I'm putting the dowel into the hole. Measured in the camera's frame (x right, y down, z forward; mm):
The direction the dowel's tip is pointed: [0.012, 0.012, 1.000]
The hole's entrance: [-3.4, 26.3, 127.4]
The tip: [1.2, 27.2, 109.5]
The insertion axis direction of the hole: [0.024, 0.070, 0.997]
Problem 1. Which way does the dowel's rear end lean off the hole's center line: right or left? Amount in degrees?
right, 1°
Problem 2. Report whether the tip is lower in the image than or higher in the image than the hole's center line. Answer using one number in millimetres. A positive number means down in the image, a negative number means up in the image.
2.1
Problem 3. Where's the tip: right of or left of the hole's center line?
right
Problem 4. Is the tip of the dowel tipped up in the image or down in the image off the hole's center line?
up
